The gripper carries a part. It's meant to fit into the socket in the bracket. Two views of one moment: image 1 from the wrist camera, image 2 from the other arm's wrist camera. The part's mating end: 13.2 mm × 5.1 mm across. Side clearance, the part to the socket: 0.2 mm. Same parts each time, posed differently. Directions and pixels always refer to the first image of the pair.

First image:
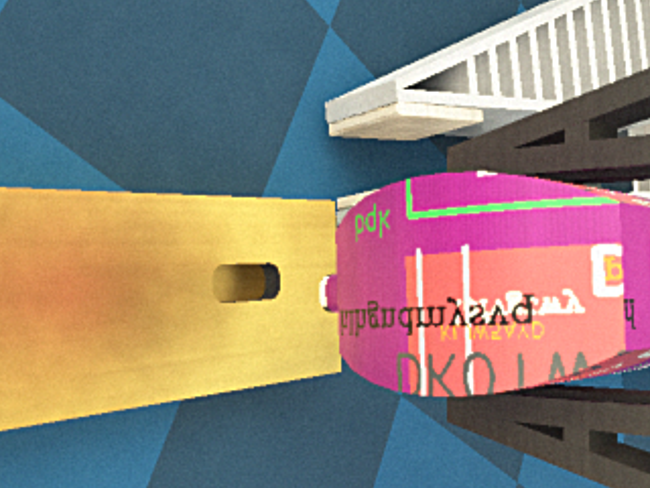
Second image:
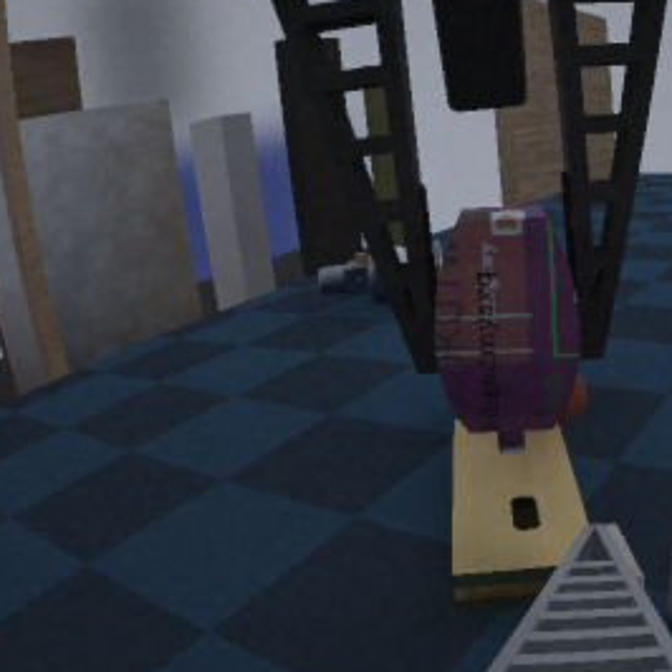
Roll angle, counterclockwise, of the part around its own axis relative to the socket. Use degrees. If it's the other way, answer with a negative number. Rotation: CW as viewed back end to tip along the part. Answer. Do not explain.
-2

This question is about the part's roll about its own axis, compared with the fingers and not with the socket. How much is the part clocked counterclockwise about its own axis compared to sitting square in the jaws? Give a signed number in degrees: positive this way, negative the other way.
0

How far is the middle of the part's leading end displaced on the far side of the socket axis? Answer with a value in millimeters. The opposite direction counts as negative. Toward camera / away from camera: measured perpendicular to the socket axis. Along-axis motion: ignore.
1.9

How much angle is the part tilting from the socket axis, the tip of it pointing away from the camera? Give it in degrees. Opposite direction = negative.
1

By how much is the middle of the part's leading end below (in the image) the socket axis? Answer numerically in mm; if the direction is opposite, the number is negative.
1.8

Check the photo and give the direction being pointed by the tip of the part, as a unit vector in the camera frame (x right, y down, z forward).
[-0.79, 0.05, 0.61]

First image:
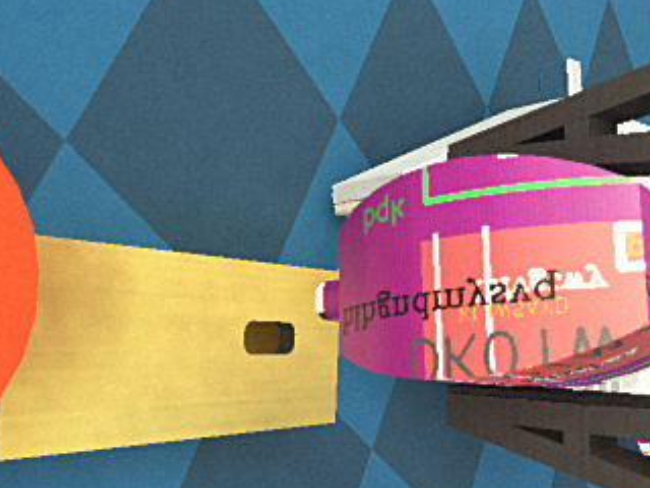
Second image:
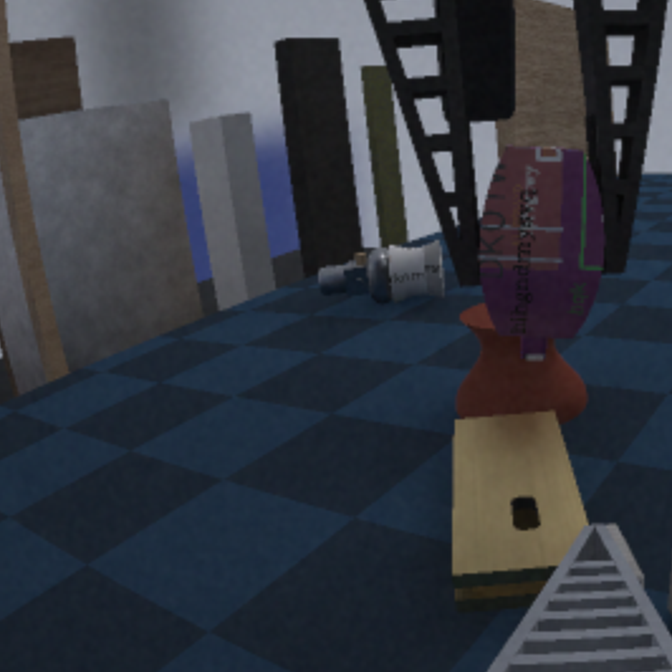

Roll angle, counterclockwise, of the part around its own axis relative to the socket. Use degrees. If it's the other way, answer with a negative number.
-4

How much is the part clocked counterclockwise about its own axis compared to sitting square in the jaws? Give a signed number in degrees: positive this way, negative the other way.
-7

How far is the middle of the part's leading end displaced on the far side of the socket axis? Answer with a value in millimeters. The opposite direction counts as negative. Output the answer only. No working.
-20.4

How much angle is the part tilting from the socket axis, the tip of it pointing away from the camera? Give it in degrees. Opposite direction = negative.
1

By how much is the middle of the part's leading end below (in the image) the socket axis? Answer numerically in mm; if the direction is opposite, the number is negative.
-5.2

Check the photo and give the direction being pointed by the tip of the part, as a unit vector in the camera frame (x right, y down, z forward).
[-0.85, 0.11, 0.51]

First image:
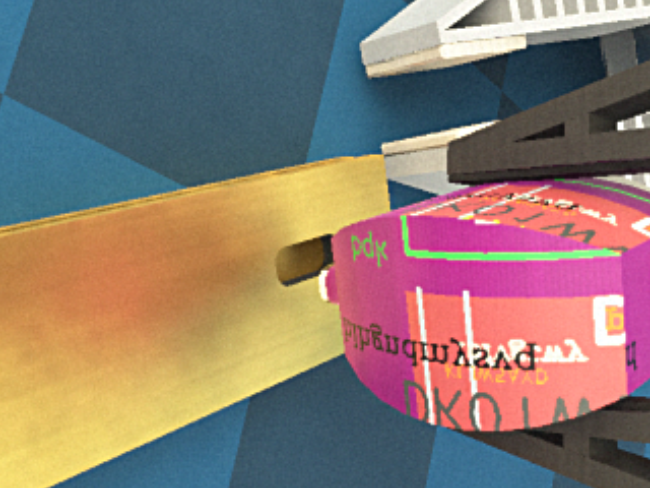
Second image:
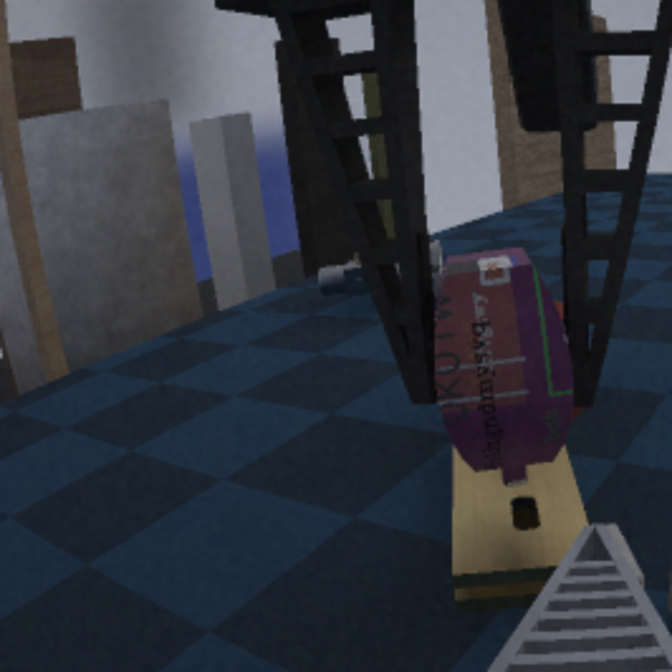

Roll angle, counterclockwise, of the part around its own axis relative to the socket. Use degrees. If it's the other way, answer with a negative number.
1

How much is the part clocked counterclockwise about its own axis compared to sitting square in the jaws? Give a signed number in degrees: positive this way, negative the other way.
15

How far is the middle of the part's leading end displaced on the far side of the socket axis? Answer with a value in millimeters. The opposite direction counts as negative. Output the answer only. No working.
-1.4

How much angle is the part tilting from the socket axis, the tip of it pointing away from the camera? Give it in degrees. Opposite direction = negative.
1

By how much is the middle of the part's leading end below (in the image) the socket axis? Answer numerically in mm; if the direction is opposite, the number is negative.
2.1

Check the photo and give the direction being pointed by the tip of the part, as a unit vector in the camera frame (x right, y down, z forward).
[-0.80, -0.07, 0.60]

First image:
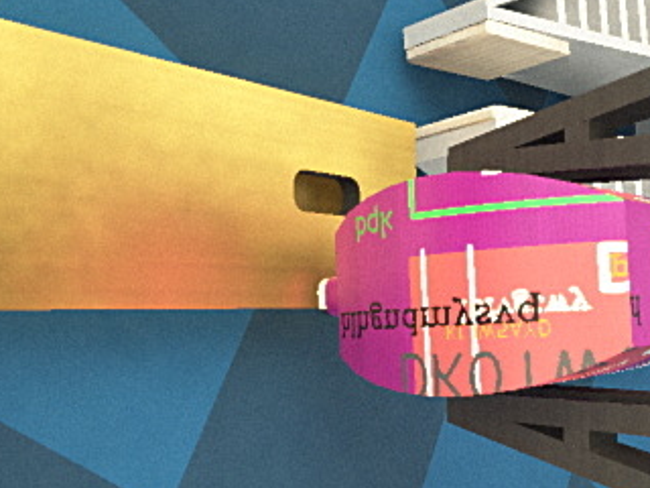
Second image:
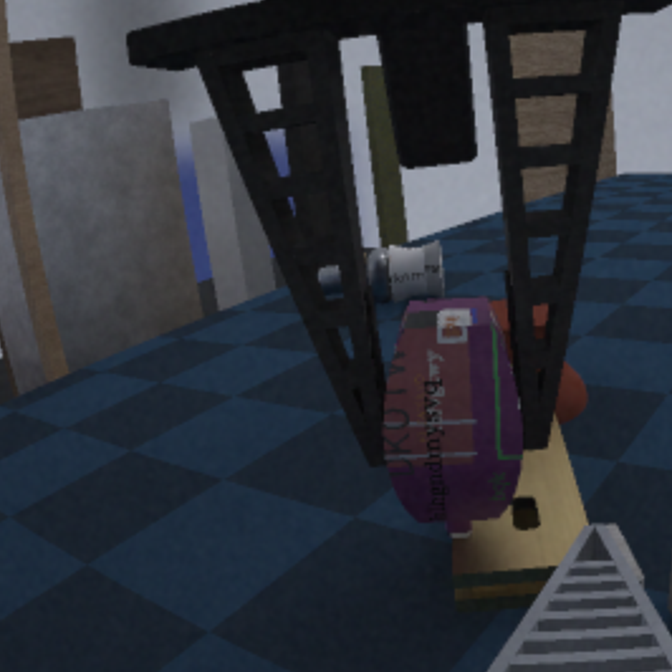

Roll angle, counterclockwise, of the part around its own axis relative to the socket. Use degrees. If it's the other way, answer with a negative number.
1

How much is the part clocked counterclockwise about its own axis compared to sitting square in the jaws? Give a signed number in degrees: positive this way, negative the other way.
0

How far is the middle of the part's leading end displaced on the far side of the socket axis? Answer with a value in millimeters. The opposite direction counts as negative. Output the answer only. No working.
2.0

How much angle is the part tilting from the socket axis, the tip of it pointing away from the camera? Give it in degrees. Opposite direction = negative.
0

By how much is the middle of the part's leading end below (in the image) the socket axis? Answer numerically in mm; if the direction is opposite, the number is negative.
14.0

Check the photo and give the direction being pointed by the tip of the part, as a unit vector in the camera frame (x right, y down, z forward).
[-0.81, 0.06, 0.59]

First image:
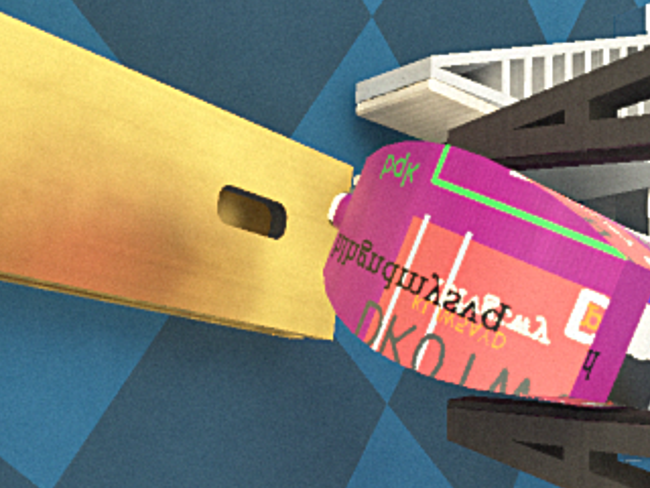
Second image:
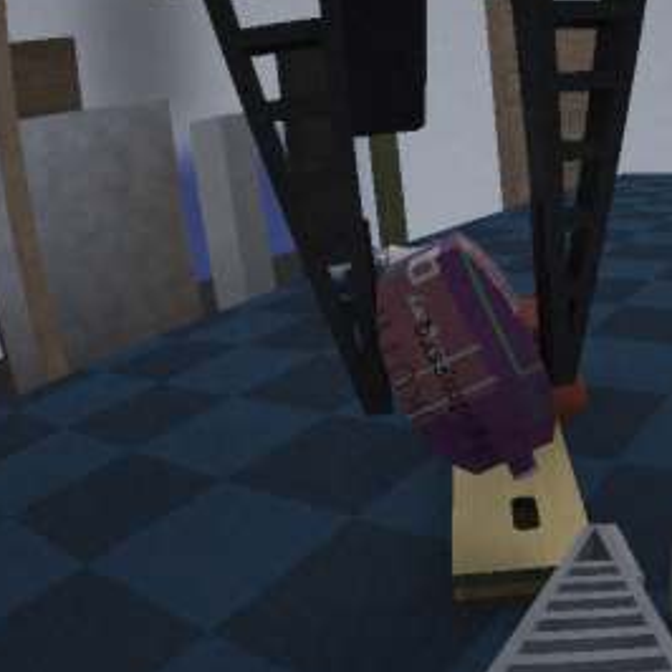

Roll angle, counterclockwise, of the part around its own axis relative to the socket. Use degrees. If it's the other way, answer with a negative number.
1

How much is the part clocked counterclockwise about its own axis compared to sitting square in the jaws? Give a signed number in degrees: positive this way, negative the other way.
-11

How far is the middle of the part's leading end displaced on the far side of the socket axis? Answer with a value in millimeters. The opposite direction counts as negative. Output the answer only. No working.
5.7

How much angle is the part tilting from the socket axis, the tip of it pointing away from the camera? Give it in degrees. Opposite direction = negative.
7

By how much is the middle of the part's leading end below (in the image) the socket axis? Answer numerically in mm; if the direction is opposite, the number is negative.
1.4

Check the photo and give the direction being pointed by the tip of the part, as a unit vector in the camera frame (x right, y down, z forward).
[-0.70, -0.34, 0.63]

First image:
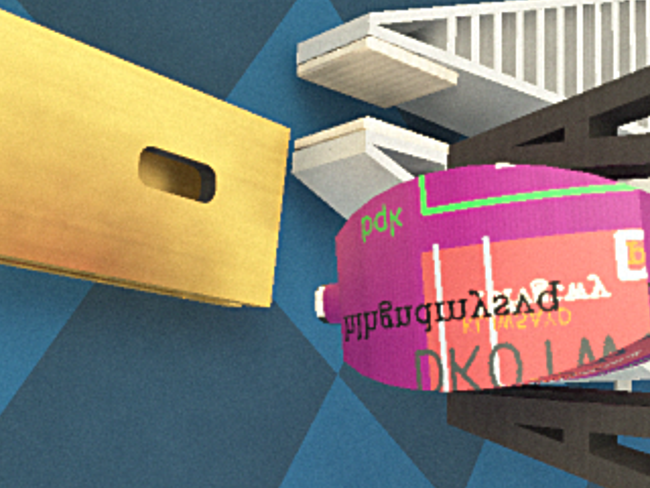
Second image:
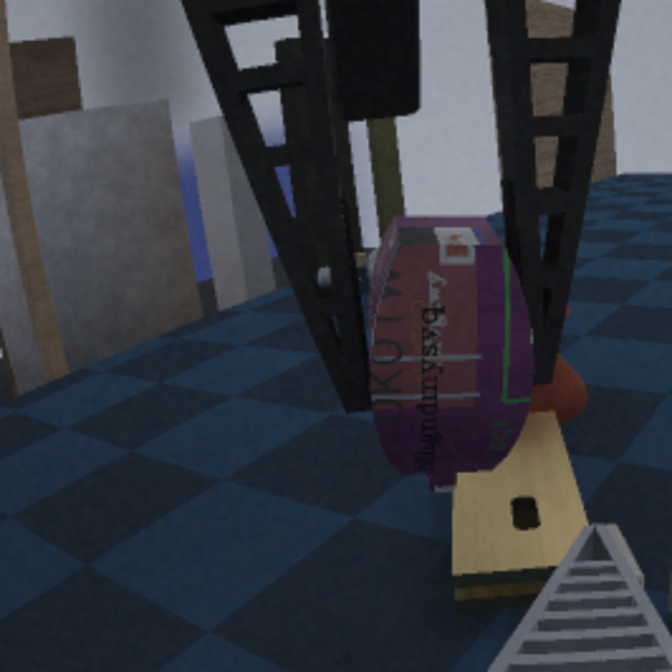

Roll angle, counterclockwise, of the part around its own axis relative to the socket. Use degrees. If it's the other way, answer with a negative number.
7

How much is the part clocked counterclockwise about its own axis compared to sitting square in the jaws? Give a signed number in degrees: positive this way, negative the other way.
-2

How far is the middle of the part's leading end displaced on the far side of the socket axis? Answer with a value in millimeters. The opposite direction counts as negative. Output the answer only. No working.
11.0

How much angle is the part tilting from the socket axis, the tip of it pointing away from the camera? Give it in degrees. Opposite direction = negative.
-6

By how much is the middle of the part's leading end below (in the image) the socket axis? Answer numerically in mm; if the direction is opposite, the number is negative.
18.3

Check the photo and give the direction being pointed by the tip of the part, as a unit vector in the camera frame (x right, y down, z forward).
[-0.85, 0.11, 0.51]
